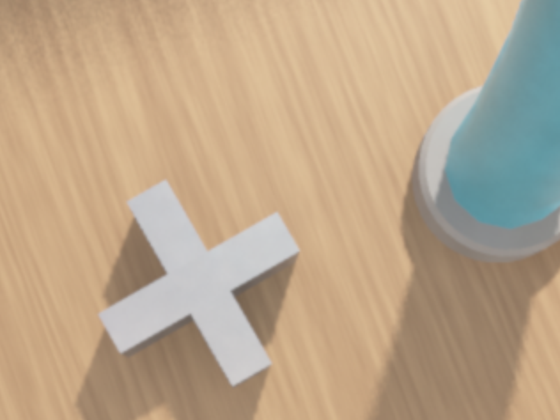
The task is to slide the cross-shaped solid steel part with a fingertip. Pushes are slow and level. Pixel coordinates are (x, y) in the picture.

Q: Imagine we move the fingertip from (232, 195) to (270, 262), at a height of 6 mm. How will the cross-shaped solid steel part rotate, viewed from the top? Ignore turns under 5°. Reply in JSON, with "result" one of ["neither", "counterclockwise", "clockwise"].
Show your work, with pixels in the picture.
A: In the picture, it goes mostly down.
The center of mass is at (200, 287).
The push's line passes right of the center of mass.
Pushing down, right of the center of mass, turns it clockwise.
Answer: {"result": "clockwise"}
